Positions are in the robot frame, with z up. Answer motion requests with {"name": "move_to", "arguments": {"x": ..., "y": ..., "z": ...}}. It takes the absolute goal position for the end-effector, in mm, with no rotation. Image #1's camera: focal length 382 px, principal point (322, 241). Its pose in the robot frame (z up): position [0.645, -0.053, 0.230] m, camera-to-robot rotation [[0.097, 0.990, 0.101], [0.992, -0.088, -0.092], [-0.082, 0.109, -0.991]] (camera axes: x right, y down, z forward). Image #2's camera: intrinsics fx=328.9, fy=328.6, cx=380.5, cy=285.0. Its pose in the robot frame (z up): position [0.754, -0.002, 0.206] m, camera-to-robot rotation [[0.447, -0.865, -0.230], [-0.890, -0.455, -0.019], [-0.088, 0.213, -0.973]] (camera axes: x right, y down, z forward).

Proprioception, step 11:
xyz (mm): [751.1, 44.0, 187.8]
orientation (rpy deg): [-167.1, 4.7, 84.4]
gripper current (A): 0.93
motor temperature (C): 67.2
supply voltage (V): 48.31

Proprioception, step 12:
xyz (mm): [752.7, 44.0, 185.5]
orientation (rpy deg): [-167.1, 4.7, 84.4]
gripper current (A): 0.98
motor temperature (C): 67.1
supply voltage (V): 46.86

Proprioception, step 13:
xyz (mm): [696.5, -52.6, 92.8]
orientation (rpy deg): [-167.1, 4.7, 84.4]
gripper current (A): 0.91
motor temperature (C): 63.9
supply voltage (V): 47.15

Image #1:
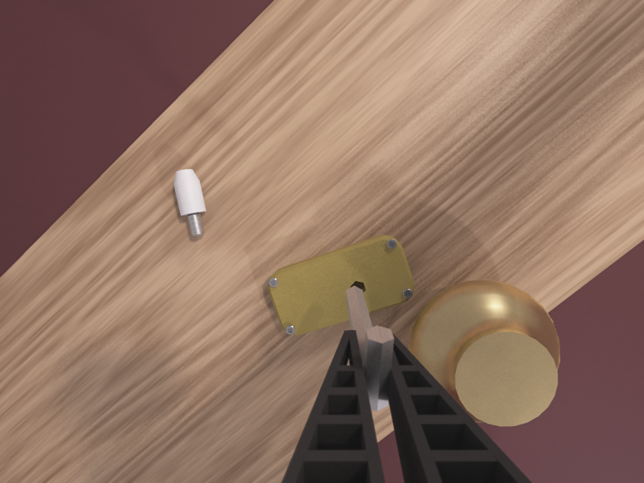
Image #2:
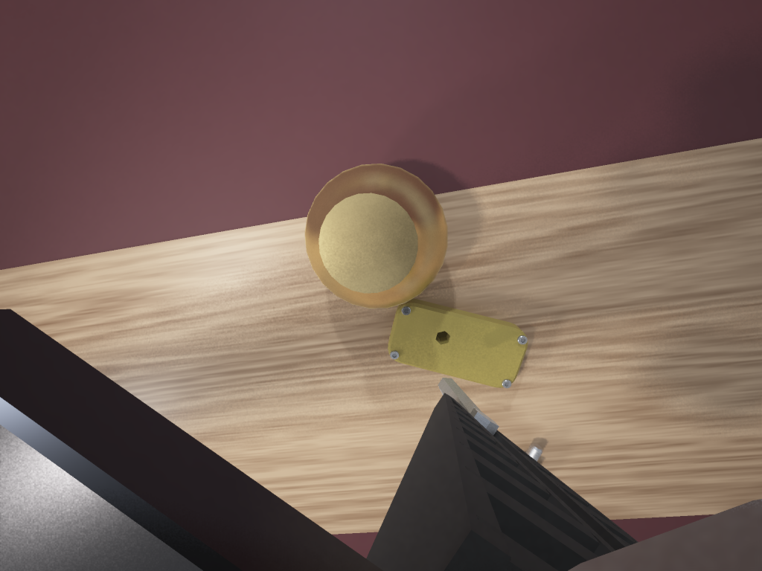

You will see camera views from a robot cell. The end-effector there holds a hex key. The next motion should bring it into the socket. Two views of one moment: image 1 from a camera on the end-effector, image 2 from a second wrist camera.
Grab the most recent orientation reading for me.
[-167.1, 4.7, 84.4]
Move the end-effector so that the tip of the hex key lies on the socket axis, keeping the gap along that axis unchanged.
{"name": "move_to", "arguments": {"x": 704.5, "y": -50.8, "z": 92.8}}
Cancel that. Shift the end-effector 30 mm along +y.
{"name": "move_to", "arguments": {"x": 696.5, "y": -22.6, "z": 92.8}}
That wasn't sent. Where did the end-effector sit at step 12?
[752.7, 44.0, 185.5]
